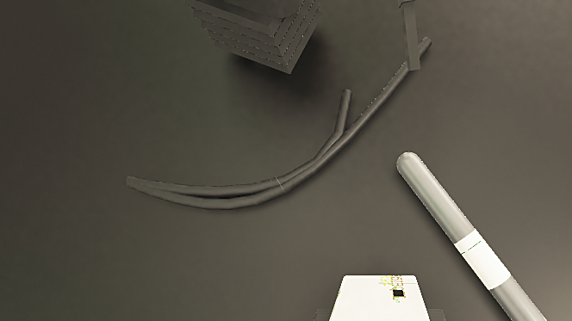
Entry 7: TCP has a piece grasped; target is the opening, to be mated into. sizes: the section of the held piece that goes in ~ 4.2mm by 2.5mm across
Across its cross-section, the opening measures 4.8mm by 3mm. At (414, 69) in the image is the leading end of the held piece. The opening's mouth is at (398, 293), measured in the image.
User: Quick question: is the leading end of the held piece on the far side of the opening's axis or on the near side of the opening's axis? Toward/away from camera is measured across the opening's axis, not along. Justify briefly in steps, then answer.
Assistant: Tip at (414, 69), opening at (398, 293)
Gap along the axis ≈ 61.2 mm
Pushed straight in, it lands at (410, 298)
Its miss has a component of 5.5 px to the near side
Scale that way ≈ 1.44 px/mm
Offset = 5.5 / 1.44 = 3.8 mm
So: Near side
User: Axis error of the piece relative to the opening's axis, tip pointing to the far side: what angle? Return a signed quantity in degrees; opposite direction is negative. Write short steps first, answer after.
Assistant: If it were straight, the piece would be seen about 107° from end-on
It's seen about 88° from end-on
Its tail end leans 107 - 88 = 19° to the near side, so its tip points to the far side
So: +19
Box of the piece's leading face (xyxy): [407, 68, 420, 70]
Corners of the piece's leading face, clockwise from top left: (407, 70), (417, 69), (420, 68), (410, 70)
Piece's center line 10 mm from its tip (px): (409, 23)
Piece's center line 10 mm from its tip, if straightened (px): (414, 26)
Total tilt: 20°
